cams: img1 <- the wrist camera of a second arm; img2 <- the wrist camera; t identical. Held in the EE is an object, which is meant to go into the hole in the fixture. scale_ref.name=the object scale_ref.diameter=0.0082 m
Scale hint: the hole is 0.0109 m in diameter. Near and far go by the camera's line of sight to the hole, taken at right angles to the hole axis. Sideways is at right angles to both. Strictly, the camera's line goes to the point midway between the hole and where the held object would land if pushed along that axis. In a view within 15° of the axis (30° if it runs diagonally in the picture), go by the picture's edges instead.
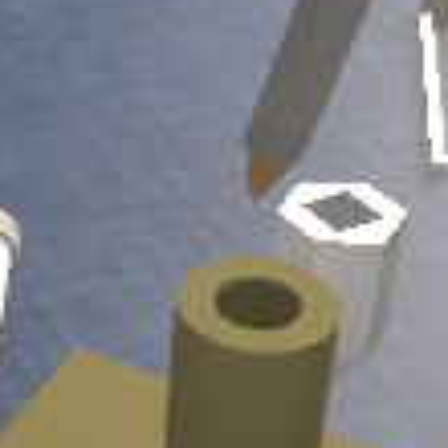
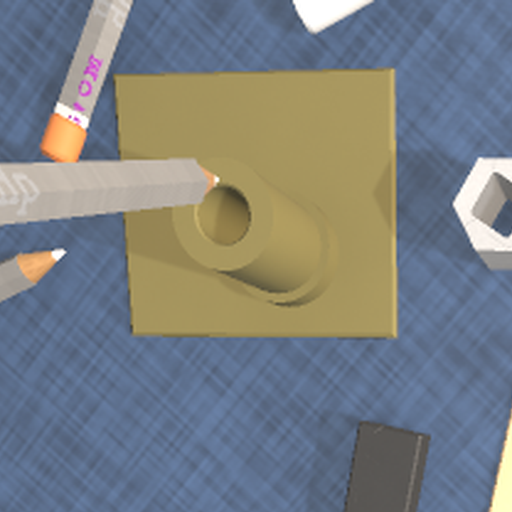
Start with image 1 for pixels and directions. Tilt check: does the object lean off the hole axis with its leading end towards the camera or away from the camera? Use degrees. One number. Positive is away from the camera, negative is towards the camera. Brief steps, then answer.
If it were straight, the object would be seen about 58° from end-on
It's seen about 48° from end-on
Its rear end leans 58 - 48 = 10° towards the camera, so its leading end points away from the camera
Answer: 10

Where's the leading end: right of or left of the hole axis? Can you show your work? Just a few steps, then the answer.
Leading end at (249, 206), hole at (257, 302)
Gap along the axis ≈ 11.4 mm
Pushed straight in, it lands at (242, 279)
Its miss has a component of 17.6 px left
Scale that way ≈ 7.8 px/mm
Offset = 17.6 / 7.8 = 2.3 mm
Answer: left

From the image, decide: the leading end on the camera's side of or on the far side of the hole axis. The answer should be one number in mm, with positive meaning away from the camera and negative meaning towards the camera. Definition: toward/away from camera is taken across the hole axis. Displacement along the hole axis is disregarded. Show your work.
Image 1: leading end at (249, 206), hole at (257, 302)
Image 2: leading end at (216, 179), hole at (222, 214)
Let g be the gap along the axis, d the offset away from image 1's camera, and s the offset to the right in image 1
s ≈ -2.3 mm
In image 1 it looks 12.1 mm out along the axis: 0.82 g + 0.58 d = 12.1
In image 2 it looks 3.2 mm out along the axis: 0.42 g - 0.63 d - 0.66 s = 3.2
Solving: g = 11.3 mm, d = 4.9 mm
Answer: 4.9

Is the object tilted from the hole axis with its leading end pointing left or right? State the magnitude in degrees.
12° left
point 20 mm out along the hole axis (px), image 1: (271, 169)
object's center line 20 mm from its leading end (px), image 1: (297, 89)
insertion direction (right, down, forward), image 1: [0.02, 0.85, 0.53]
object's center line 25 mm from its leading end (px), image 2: (143, 184)
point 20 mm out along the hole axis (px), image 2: (177, 189)
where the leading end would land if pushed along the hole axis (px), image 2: (240, 194)
